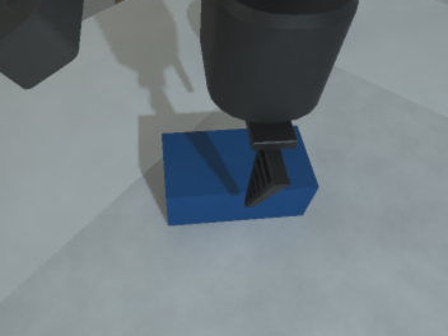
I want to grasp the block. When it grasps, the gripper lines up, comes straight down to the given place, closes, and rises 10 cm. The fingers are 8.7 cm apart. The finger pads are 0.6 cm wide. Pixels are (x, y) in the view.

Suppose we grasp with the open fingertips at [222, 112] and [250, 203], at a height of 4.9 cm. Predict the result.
The fingers miss it, and close on air.
